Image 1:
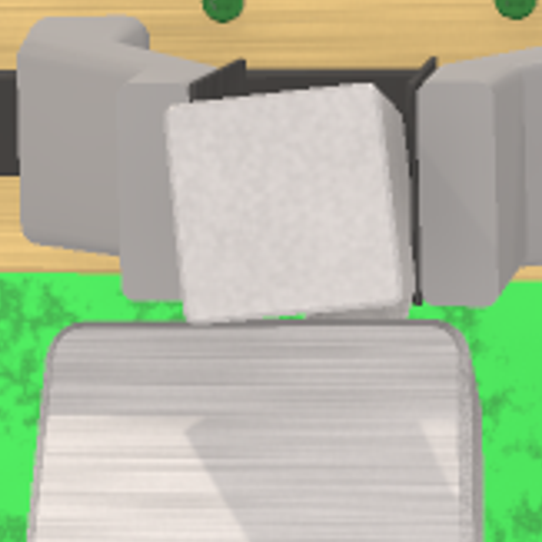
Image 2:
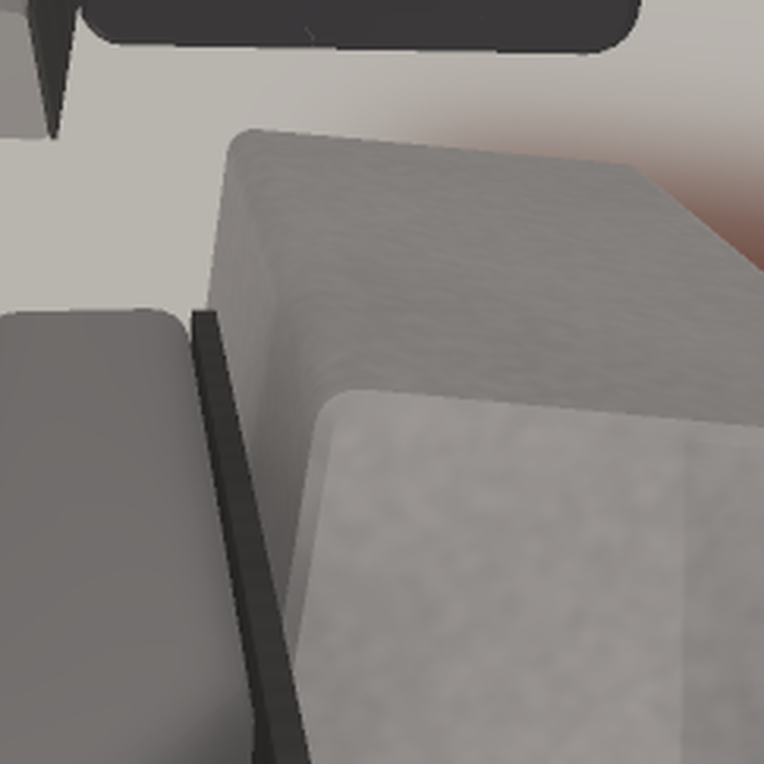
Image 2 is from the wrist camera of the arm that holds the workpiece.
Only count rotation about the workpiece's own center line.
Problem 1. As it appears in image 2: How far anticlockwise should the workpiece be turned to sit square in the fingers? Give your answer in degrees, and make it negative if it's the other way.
6

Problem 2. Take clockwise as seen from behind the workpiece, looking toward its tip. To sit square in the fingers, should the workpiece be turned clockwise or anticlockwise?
Anticlockwise

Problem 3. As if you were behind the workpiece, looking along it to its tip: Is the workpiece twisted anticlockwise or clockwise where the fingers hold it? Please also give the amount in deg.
Clockwise, 6 degrees
